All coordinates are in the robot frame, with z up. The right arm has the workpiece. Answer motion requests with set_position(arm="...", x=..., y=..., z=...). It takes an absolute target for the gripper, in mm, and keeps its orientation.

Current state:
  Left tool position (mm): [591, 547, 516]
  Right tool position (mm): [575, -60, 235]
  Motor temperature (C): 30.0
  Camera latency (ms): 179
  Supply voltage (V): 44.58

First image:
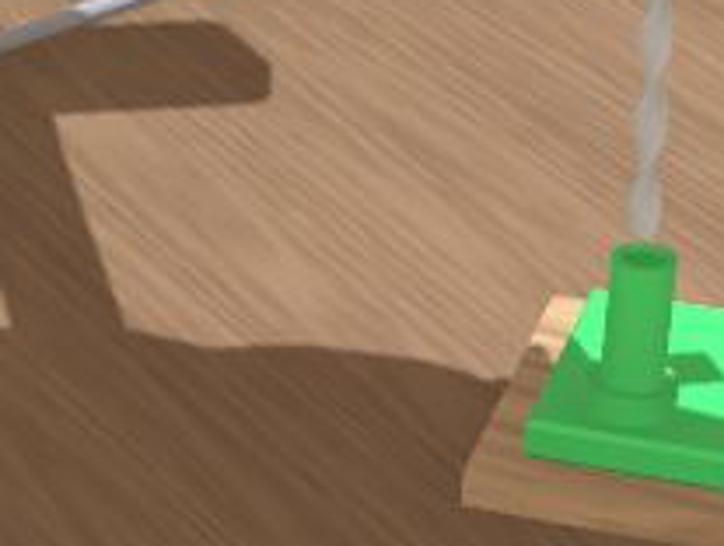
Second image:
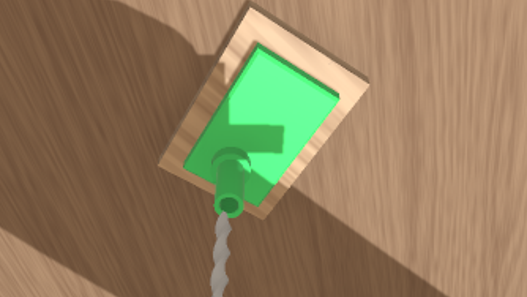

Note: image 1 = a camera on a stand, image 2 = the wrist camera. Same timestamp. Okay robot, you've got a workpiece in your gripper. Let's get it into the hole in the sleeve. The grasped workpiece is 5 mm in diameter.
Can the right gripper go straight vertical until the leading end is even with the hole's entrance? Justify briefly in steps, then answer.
Now at [575, -60, 235]
Move by [0, 0, -4]
x: 575 + 0 = 575
y: -60 + 0 = -60
z: 235 - 4 = 231
Answer: set_position(arm="right", x=575, y=-60, z=231)
